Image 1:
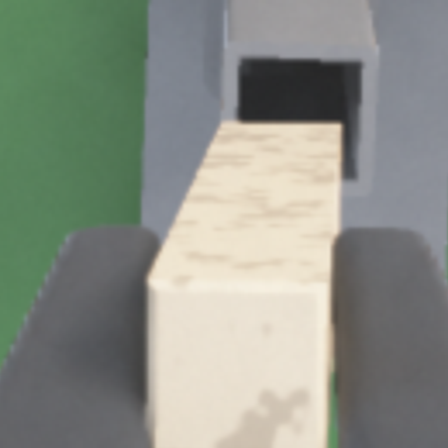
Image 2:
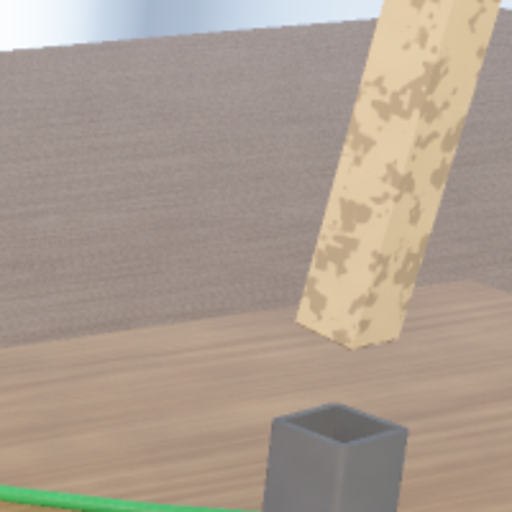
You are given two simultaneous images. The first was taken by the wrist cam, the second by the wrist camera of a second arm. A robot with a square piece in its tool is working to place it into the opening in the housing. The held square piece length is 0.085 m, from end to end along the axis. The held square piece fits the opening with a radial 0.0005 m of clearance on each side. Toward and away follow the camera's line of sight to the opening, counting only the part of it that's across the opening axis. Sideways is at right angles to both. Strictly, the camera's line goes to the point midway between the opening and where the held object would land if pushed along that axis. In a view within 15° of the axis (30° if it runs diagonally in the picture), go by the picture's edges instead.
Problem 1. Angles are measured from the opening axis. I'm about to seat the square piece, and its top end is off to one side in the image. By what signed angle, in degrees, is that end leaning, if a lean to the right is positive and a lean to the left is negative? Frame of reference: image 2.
8°

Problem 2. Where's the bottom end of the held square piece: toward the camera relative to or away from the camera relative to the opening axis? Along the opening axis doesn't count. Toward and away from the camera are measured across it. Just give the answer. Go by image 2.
Away

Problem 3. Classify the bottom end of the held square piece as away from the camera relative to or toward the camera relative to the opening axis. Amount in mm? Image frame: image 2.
Away, 3 mm

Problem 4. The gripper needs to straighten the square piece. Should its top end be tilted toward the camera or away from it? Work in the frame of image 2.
away

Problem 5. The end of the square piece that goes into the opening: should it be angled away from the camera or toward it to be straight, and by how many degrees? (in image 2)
Toward the camera, 3°
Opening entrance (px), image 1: (298, 119)
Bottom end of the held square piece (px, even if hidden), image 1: (280, 182)
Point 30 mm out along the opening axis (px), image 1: (304, 212)
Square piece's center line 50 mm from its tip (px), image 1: (259, 274)
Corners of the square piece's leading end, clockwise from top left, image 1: (228, 128), (334, 129), (333, 236), (227, 234)
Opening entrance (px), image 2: (339, 424)
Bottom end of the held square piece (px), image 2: (345, 333)
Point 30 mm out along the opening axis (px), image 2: (366, 218)
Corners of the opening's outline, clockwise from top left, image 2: (283, 420), (336, 406), (397, 428), (343, 443)
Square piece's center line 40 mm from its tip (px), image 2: (426, 53)
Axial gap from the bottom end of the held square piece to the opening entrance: 13 mm
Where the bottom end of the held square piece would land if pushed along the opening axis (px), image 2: (334, 417)
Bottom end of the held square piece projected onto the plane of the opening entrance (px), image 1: (279, 144)

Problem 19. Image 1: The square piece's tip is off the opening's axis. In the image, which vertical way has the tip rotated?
Down

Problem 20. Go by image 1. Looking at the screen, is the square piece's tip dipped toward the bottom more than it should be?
Yes
